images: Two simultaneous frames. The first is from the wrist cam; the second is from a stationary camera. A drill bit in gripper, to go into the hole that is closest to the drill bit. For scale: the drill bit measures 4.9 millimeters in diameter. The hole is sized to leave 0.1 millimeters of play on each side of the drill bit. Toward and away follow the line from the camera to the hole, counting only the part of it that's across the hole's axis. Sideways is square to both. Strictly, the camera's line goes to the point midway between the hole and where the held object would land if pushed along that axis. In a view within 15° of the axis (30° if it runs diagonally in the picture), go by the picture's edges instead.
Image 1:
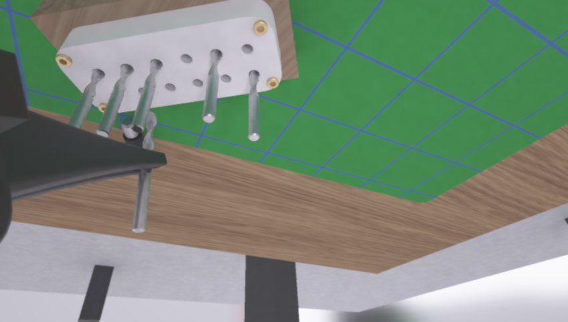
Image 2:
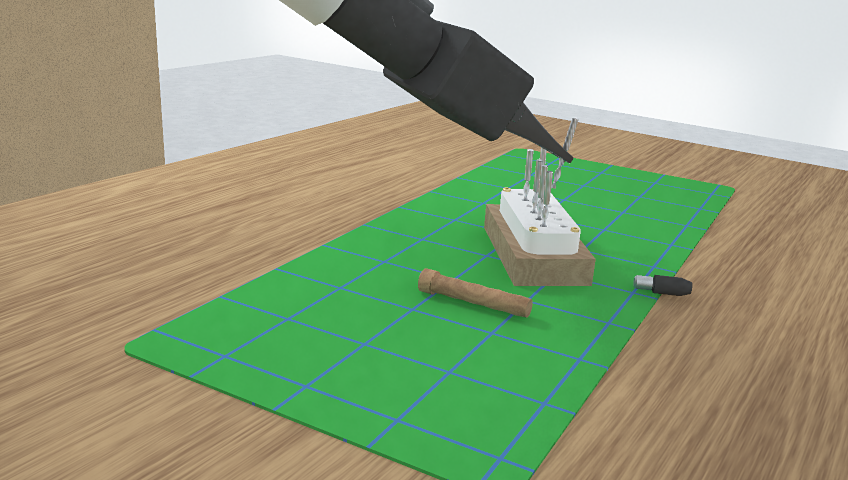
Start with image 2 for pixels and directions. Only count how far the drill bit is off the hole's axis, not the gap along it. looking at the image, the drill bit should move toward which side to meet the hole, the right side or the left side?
the right side
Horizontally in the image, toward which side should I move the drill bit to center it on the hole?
The right.
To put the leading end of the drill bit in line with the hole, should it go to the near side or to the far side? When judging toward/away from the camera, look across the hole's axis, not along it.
Far side
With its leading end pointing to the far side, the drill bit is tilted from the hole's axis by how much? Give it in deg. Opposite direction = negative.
-3
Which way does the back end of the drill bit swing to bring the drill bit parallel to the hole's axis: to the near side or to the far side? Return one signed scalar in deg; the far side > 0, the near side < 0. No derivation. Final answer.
-3
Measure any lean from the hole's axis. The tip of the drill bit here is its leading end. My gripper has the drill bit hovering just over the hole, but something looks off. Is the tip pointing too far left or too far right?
Too far left.
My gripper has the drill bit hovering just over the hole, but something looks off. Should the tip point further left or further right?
Further right.
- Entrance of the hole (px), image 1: (170, 87)
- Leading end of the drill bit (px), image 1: (152, 114)
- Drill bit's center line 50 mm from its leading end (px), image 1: (140, 218)
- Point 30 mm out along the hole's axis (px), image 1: (159, 131)
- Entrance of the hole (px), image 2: (552, 212)
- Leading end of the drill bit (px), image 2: (553, 187)
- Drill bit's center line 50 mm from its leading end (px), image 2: (573, 124)
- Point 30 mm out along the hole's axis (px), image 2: (557, 175)
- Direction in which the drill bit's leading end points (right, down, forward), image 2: [-0.25, 0.91, 0.34]
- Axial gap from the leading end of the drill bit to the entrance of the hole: 21 mm
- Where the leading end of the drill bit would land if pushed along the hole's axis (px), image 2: (550, 214)
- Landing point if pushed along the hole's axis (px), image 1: (160, 84)
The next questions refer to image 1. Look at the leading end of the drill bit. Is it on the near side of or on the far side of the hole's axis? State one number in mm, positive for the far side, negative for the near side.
0
